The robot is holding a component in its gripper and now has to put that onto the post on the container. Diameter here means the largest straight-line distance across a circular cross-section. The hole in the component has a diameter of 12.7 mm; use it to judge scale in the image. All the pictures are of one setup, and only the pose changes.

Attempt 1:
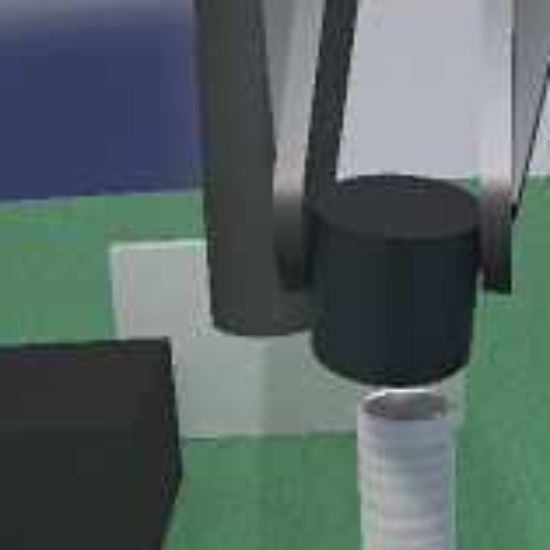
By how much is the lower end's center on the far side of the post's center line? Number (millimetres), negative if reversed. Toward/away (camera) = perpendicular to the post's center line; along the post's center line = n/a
-8.7
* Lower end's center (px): [390, 348]
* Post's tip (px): [405, 405]
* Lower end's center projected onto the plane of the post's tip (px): [393, 434]
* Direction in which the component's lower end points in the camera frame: [-0.06, 0.85, 0.52]
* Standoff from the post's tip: 9.7 mm

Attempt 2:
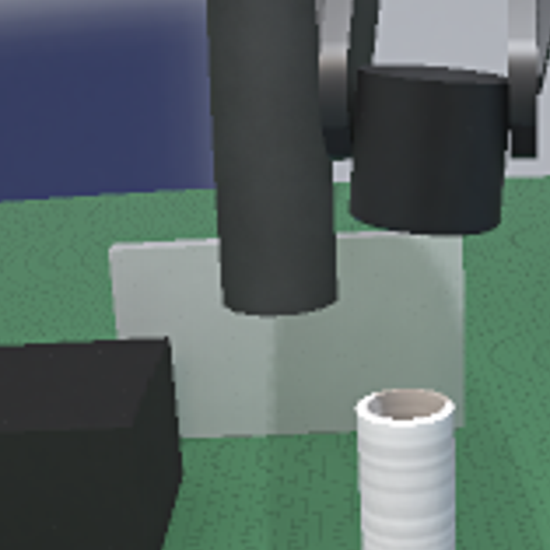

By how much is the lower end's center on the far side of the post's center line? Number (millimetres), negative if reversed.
+2.1
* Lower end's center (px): [424, 218]
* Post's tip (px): [405, 405]
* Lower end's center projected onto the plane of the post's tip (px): [428, 397]
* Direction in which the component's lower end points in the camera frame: [-0.07, 0.93, 0.36]
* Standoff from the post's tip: 20.9 mm

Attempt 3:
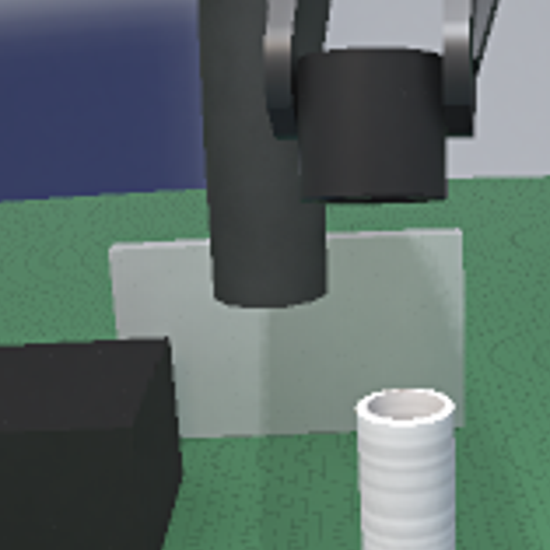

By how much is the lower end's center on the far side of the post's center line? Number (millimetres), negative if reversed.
+5.1
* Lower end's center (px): [373, 201]
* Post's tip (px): [405, 405]
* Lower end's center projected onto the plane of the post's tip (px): [379, 390]
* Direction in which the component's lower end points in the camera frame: [0.01, 0.99, 0.12]
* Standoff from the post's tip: 22.4 mm

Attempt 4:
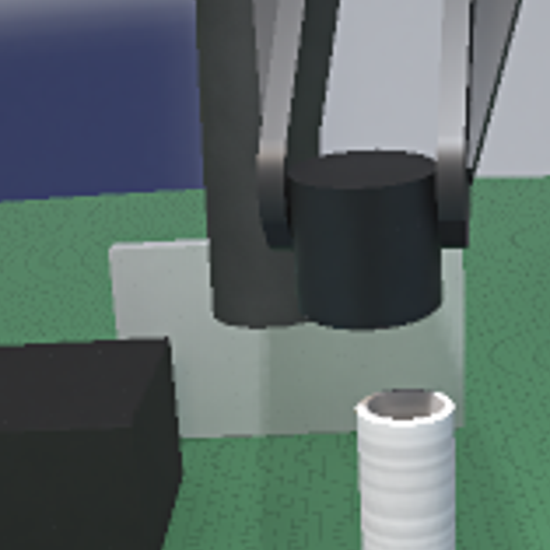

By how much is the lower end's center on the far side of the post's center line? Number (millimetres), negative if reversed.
+5.2
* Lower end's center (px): [370, 303]
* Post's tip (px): [405, 405]
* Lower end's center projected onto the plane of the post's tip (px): [373, 390]
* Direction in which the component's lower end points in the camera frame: [0.05, 0.90, 0.43]
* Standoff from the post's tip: 10.5 mm
